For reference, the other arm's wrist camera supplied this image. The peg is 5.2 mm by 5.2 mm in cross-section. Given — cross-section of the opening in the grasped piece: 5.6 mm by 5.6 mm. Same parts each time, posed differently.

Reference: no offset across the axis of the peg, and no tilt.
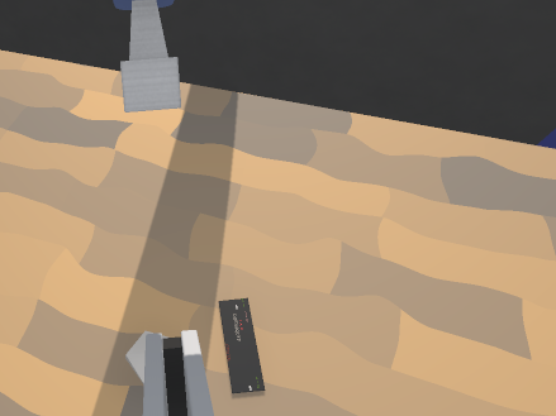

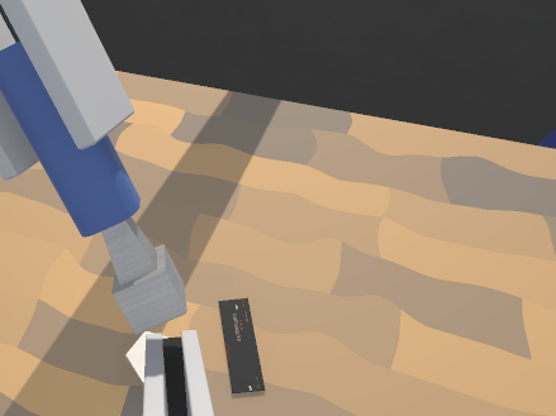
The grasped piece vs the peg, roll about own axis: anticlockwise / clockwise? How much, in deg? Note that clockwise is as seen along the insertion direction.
Clockwise, 2°
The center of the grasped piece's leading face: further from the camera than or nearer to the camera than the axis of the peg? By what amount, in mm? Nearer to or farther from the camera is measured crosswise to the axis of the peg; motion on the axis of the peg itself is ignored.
Nearer, 6.7 mm
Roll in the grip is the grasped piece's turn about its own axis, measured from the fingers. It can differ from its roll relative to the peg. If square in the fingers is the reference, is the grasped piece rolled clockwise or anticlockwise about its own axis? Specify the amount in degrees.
Anticlockwise, 20°

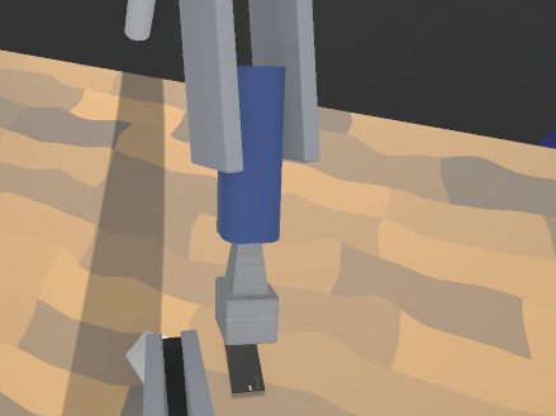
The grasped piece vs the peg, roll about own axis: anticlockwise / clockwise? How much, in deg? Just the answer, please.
Anticlockwise, 4°
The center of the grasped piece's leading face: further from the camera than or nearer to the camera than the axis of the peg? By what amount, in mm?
Further, 3.5 mm
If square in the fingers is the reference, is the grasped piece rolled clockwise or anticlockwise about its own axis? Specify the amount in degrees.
Clockwise, 13°

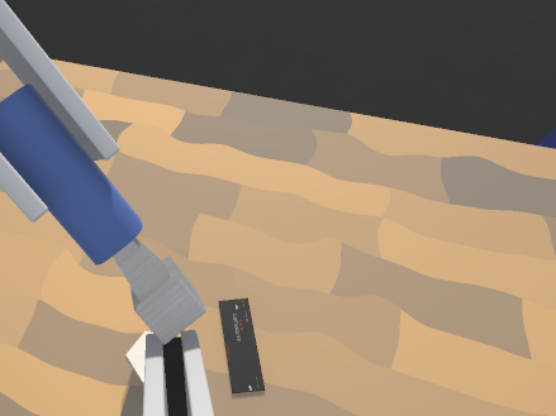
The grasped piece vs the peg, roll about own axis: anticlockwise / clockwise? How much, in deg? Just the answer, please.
Anticlockwise, 7°
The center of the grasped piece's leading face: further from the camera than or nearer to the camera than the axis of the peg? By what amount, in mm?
Further, 0.1 mm
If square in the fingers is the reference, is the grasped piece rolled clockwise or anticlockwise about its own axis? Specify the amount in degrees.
Clockwise, 16°

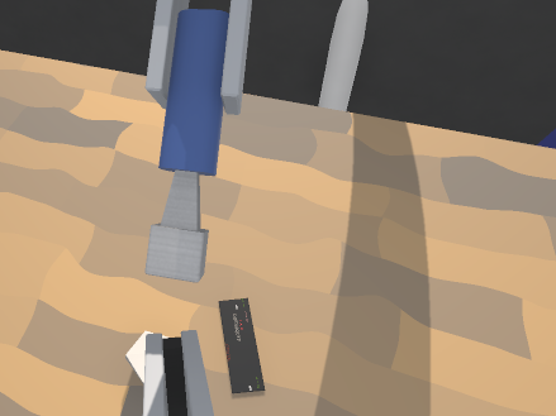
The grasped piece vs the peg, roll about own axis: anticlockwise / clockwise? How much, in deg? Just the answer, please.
Clockwise, 13°
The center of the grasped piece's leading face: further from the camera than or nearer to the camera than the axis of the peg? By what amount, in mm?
Nearer, 0.7 mm
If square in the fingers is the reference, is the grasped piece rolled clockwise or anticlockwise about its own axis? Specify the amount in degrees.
0°

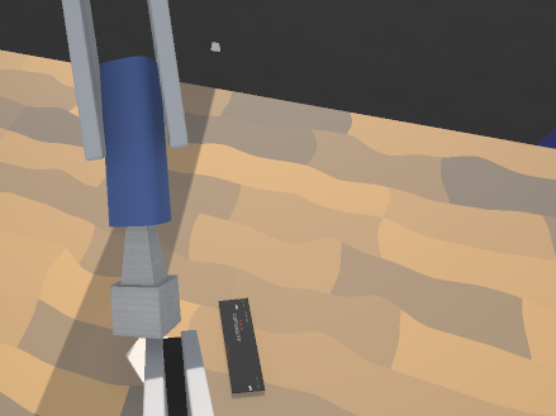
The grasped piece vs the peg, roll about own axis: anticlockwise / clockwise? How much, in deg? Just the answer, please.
Clockwise, 25°
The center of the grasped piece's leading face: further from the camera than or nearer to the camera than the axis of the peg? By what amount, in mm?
Nearer, 2.2 mm
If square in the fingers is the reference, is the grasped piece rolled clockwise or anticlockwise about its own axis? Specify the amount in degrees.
Clockwise, 24°
